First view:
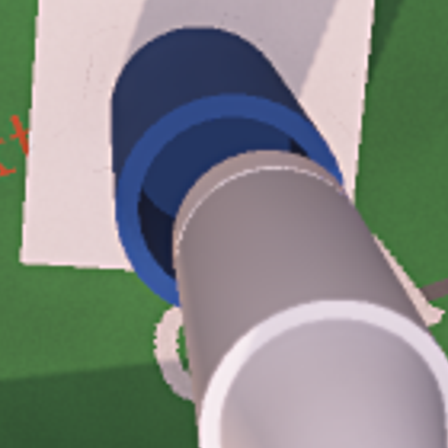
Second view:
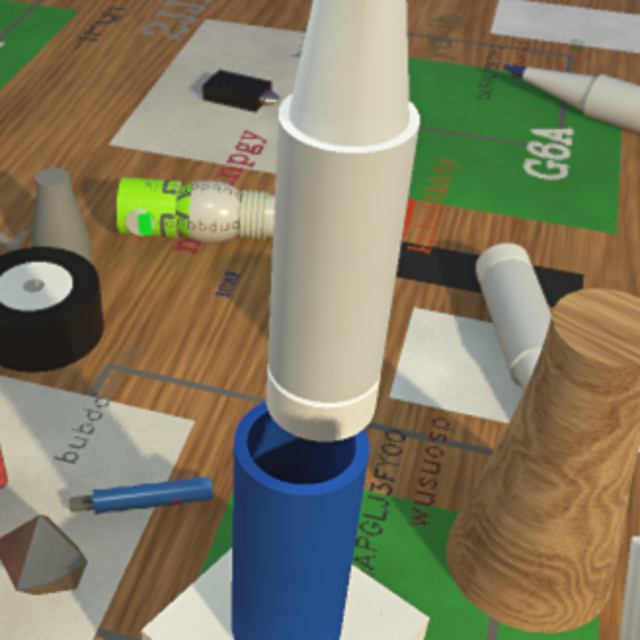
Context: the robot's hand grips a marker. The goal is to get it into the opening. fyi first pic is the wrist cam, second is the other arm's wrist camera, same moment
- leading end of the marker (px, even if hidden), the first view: [266, 239]
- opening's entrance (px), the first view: [232, 208]
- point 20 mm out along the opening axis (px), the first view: [248, 255]
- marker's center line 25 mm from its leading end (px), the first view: [291, 309]
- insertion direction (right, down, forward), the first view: [-0.17, -0.21, 0.96]
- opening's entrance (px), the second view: [301, 442]
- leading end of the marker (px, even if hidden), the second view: [320, 404]
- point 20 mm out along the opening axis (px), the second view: [308, 358]
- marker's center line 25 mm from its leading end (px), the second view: [331, 290]
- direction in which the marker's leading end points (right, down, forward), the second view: [0.00, 0.72, 0.70]
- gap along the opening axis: 8 mm
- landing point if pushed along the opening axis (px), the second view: [317, 437]
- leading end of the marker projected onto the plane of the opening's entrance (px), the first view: [258, 221]
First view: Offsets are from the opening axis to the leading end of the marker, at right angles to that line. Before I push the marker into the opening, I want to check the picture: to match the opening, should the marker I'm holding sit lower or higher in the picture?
higher
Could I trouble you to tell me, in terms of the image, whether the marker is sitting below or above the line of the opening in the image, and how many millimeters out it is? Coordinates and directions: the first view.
Below, 2 mm
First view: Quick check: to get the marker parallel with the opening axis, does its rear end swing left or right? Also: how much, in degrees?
1° right
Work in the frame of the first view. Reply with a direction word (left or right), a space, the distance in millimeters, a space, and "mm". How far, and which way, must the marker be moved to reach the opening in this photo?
left 3 mm
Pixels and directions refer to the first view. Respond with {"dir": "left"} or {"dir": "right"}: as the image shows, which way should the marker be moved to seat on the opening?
{"dir": "left"}
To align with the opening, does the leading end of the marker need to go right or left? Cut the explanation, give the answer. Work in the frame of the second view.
left
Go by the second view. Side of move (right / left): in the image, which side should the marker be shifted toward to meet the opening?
Left
